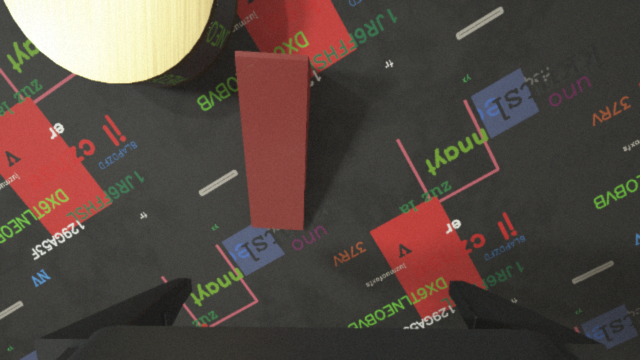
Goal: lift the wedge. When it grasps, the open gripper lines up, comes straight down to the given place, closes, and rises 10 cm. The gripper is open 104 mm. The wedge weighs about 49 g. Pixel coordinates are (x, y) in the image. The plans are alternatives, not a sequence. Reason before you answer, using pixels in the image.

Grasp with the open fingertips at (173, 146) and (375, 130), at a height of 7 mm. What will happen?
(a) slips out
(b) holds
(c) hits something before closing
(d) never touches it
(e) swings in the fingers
Way in: clear.
The fingers overlap it by 20 mm from their tips.
Width at the pads: 29 mm
Once gripped, the pads press on it about 10° from head-on.
Weight: about 49 g
Center of mass: (277, 128), 5 mm horizontally from the middle of where it's gripped
The pads can hold that.
Answer: b

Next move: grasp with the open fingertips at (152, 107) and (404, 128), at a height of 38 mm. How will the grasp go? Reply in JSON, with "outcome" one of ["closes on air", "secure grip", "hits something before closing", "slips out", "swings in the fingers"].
Way in: clear.
Between the pads: nothing. They close 7 mm short of it.
Answer: {"outcome": "closes on air"}

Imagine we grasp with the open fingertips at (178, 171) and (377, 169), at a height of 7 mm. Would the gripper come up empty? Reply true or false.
Way in: clear.
The fingers overlap it by 12 mm from their tips.
Width at the pads: 28 mm
Once gripped, the pads press on it head-on.
Weight: about 49 g
Center of mass: (277, 128), 22 mm horizontally from the middle of where it's gripped
The pads can hold that.
Answer: false
